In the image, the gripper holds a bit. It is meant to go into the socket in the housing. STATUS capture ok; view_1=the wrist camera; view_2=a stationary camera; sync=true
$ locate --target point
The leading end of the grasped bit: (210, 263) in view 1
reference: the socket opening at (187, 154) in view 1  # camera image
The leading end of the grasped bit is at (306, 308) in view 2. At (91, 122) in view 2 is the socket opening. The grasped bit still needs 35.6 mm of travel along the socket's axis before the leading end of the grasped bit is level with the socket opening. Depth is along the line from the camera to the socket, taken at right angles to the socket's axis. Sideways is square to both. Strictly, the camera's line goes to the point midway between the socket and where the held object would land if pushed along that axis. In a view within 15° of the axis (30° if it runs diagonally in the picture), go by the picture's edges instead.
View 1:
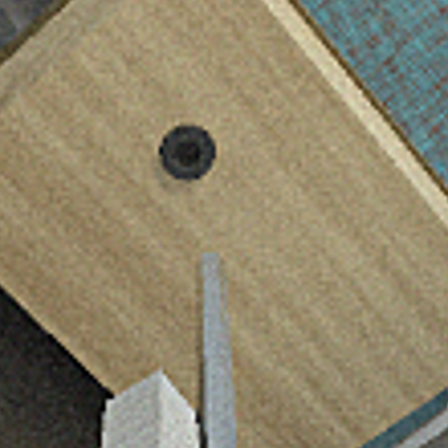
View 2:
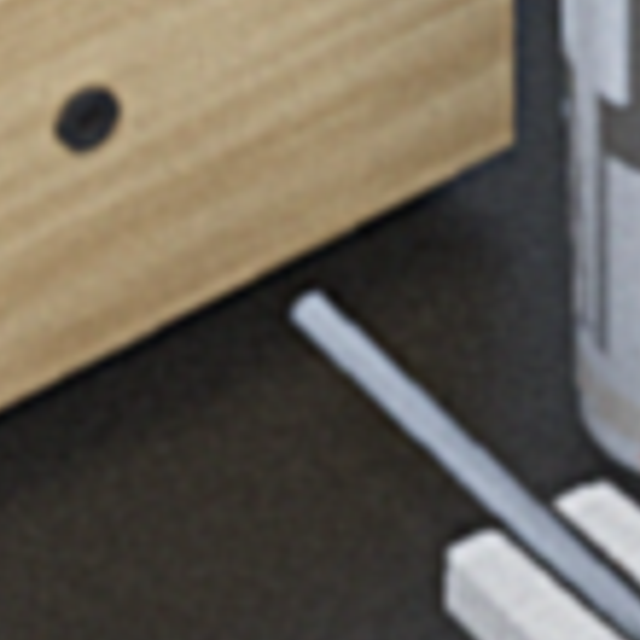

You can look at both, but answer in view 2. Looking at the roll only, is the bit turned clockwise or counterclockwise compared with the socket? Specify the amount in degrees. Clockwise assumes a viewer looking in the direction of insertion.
Unclear from this view: probably between 27° clockwise and 12° counterclockwise. A closer look or another angle would help.
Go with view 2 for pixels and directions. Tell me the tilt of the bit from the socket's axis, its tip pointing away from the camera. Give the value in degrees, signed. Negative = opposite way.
-2
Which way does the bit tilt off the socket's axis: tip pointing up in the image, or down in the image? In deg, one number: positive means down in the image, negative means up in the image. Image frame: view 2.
-2
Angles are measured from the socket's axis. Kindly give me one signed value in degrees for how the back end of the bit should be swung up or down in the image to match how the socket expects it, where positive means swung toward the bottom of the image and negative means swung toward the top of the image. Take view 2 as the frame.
-2°
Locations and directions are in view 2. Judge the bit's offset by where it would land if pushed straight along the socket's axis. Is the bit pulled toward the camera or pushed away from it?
pulled
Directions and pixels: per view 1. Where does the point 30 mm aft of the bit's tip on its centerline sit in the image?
(216, 418)
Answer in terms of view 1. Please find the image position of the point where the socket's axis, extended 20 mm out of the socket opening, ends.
(194, 217)
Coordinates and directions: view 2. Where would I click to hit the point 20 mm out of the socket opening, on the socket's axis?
(212, 231)
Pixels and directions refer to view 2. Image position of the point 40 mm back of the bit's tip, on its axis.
(575, 565)
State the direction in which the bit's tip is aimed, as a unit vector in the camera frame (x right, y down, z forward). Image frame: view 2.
[-0.56, -0.55, 0.61]
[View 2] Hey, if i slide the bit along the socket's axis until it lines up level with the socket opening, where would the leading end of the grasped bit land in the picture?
(87, 111)
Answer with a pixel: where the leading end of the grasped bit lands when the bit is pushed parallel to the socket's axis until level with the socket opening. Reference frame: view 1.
(195, 143)
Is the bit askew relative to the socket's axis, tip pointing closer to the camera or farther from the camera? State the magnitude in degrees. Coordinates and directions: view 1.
Closer, 1°
